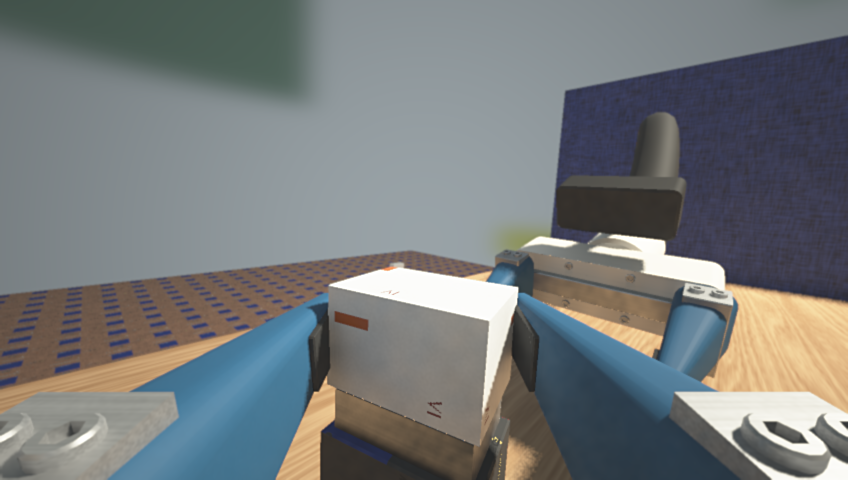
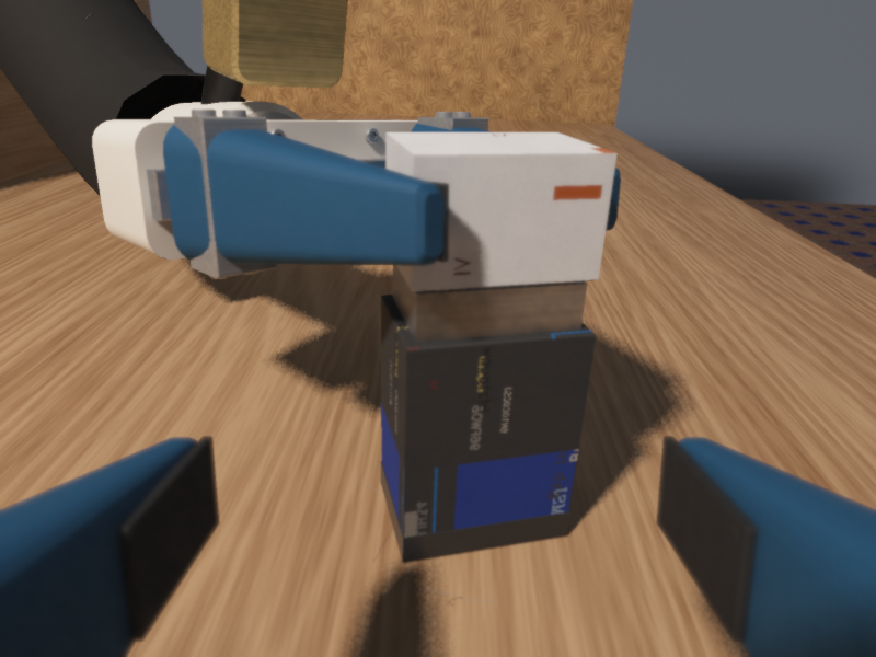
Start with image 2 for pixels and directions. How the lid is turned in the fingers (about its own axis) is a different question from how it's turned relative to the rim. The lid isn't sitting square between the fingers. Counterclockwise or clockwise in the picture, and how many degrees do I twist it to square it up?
Counterclockwise, 27°
